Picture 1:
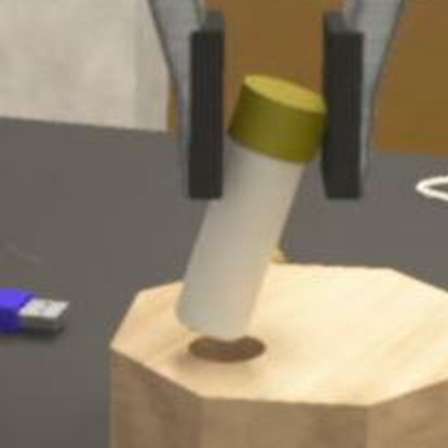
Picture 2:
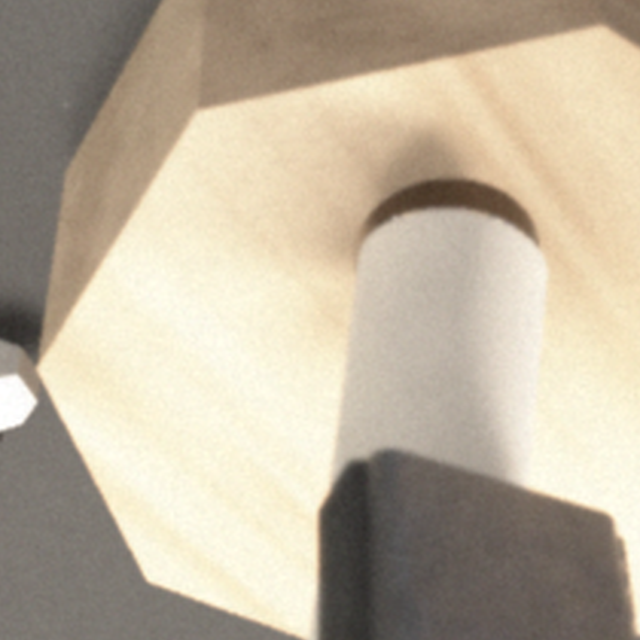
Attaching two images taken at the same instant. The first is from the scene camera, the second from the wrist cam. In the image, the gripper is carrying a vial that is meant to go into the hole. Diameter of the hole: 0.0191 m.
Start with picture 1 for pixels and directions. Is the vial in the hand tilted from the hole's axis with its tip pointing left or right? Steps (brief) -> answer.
Tip at [208, 324]
50 mm back along its center line: [275, 131]
If it were straight, that would be at [211, 121]
The difference has a component of 64.1 px right
At about 4.25 px/mm, that's 64.1 / 4.25 = 15.1 mm
Its rear end leans asin(15.1 / 50) = 18° that way, so its tip points left
So: left
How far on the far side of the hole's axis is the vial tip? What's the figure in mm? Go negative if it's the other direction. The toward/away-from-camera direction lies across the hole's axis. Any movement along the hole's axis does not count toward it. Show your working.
Picture 1: tip at [208, 324], hole at [227, 347]
Picture 2: tip at [453, 261], hole at [445, 256]
Let g be the gap along the axis, d the offset away from picture 1's camera, and s the offset to the right in picture 1
s ≈ -4.5 mm
In picture 1 it looks 5.6 mm out along the axis: 0.93 g + 0.37 d = 5.6
In picture 2 it looks 0.7 mm across the axis (right is positive): 0.86 d - 0.51 s = 0.7
Solving: g = 6.8 mm, d = -1.9 mm
So: -1.9
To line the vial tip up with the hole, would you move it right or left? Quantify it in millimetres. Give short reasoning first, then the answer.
Tip at [208, 324], hole at [227, 347]
Gap along the axis ≈ 6.7 mm
Pushed straight in, it lands at [208, 350]
Its miss has a component of 18.8 px left
Scale that way ≈ 4.15 px/mm
Offset = 18.8 / 4.15 = 4.5 mm
So: 4.5 mm right
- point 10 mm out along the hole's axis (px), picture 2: [450, 323]
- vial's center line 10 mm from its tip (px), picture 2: [443, 350]
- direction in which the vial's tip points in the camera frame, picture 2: [0.12, -0.94, 0.32]
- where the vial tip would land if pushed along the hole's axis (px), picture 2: [449, 216]
